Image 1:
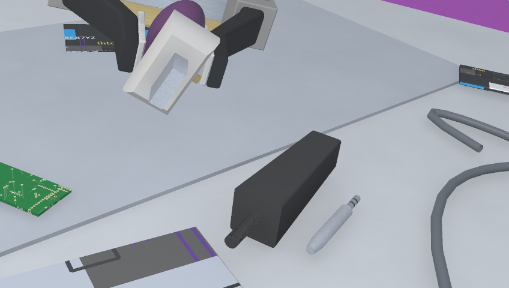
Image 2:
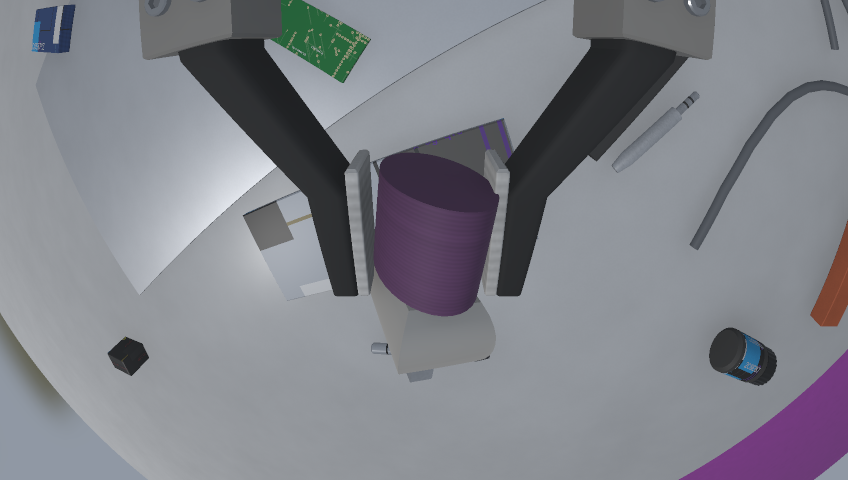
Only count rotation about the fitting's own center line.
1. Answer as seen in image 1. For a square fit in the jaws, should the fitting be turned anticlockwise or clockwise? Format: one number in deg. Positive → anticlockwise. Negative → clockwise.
19
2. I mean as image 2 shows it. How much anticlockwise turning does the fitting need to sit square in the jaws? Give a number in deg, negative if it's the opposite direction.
-19
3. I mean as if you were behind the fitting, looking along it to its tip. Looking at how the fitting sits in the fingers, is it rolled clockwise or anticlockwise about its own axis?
anticlockwise
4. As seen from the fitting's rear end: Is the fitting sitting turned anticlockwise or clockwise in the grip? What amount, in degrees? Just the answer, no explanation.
anticlockwise, 19°
